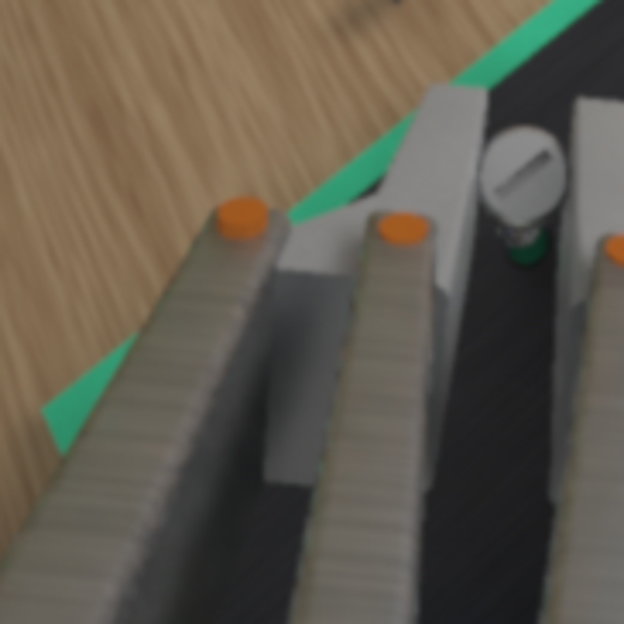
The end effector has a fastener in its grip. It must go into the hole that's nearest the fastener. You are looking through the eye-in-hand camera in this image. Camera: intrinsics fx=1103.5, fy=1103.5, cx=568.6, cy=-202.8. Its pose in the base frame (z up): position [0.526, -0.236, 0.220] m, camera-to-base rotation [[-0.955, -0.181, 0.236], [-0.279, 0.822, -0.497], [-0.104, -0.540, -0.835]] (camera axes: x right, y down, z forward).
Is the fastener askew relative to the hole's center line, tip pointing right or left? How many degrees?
Left, 9 degrees
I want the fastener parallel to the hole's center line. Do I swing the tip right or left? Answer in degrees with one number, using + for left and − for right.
-9
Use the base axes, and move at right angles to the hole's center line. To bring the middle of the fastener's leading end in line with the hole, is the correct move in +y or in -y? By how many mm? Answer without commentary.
0.0 mm
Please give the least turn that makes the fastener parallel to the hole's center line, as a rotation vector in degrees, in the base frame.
[1, 10, 0]
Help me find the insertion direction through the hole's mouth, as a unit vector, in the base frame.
[0.00, 0.00, -1.00]
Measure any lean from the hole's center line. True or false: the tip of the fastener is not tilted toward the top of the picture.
False
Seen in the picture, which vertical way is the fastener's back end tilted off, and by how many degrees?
Down, 3°
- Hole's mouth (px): (525, 240)
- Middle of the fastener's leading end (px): (518, 227)
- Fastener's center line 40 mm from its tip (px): (523, 174)
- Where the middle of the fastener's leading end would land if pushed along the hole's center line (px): (526, 240)
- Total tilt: 10 degrees
